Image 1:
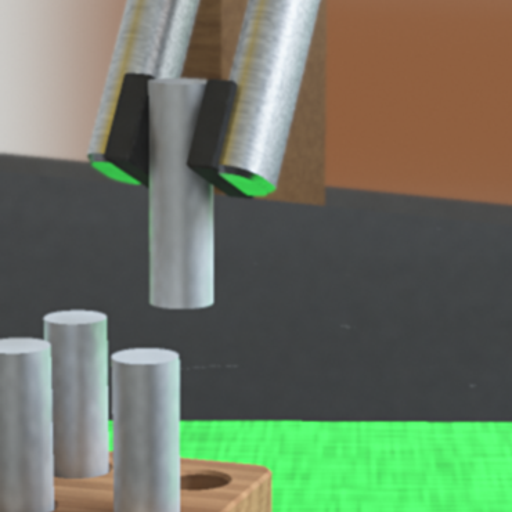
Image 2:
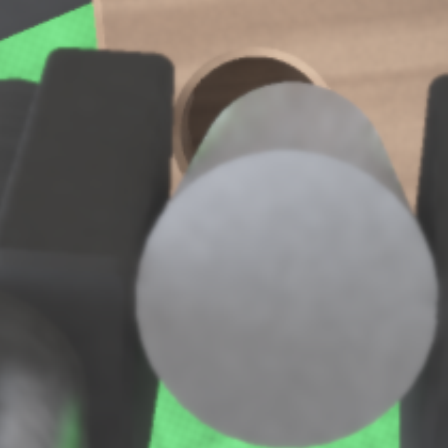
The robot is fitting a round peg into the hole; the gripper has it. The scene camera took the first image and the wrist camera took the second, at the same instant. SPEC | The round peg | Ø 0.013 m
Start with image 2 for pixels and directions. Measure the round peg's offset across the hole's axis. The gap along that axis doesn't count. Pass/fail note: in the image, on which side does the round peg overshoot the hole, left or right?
Right
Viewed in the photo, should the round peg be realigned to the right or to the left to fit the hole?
Left
